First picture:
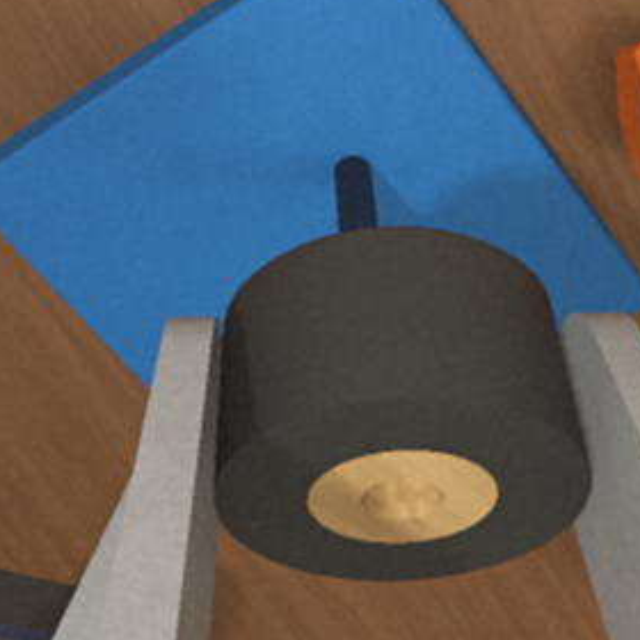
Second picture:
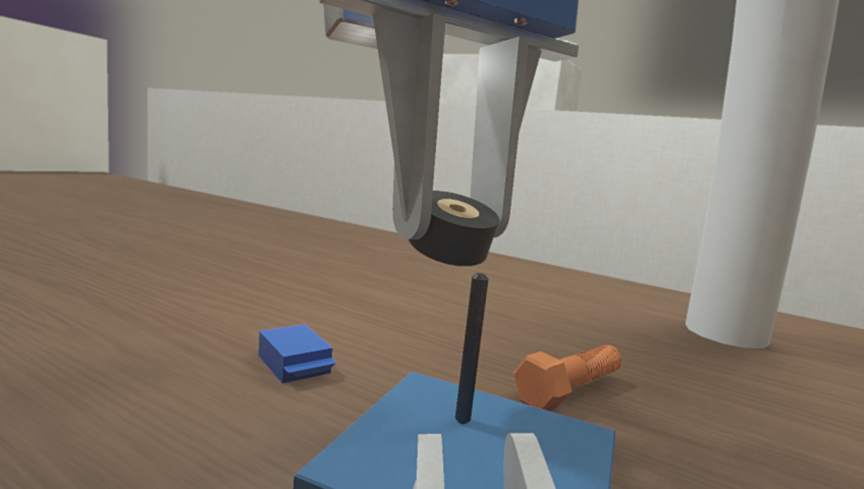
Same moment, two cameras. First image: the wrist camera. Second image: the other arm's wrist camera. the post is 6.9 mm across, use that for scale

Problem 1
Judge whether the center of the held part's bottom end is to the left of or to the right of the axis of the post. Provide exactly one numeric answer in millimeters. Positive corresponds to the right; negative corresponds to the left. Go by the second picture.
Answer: -15

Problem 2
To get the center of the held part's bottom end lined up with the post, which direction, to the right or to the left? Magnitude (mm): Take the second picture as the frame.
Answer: Right, 15 mm

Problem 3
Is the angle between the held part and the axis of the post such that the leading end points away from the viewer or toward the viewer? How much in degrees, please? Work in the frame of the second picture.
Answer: Away, 14°

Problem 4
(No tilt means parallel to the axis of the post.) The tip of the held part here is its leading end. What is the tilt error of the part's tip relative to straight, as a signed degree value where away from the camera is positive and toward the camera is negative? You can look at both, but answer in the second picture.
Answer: +14°

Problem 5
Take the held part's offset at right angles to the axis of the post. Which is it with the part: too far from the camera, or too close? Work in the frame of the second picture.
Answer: Too far from the camera, 20 mm.

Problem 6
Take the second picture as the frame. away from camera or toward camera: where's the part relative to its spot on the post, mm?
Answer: away from camera, 20 mm

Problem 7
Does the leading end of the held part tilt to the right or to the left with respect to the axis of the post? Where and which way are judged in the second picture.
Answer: Left

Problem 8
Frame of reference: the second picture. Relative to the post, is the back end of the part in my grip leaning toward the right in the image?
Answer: Yes
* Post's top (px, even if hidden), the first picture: [381, 455]
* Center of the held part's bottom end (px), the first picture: [387, 325]
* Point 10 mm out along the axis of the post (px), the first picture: [389, 526]
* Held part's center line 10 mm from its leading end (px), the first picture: [394, 413]
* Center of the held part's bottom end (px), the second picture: [446, 245]
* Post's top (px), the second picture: [480, 274]
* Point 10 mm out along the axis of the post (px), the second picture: [483, 250]
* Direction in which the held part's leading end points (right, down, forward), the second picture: [-0.25, 0.88, 0.41]
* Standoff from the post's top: 6 mm
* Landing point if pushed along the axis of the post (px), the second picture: [445, 259]
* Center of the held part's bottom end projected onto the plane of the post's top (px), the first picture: [382, 288]
